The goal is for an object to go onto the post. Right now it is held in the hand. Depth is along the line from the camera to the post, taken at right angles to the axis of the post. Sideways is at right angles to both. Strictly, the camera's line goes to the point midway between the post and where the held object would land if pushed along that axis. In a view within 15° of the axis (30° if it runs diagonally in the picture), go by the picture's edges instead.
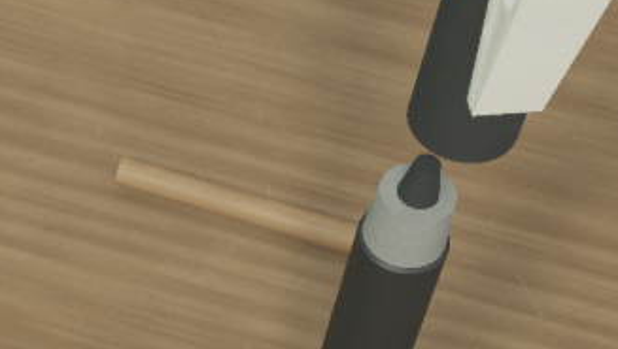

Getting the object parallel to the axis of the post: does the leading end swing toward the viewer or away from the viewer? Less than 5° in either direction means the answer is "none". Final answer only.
none

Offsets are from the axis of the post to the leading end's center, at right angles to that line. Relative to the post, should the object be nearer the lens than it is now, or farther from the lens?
Nearer

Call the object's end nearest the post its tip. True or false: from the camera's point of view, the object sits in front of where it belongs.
False

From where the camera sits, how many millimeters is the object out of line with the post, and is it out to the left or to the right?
3 mm, to the right

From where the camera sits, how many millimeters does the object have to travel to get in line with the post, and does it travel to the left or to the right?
3 mm, to the left

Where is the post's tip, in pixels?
[427, 163]

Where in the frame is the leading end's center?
[462, 121]

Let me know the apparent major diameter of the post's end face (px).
27 px

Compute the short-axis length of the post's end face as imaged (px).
20 px

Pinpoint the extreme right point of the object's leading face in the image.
[517, 137]

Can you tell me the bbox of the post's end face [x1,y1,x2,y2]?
[414, 153, 440, 173]

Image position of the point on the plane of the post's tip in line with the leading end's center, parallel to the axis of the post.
[448, 161]
